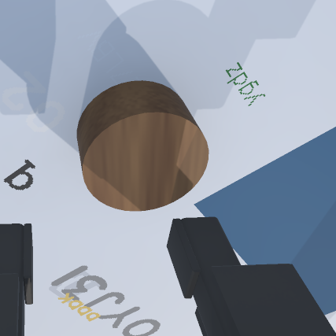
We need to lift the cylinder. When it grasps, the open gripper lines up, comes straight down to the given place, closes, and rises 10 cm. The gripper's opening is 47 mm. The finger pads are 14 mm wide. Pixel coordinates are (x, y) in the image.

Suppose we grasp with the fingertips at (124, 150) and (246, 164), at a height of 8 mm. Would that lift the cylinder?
No
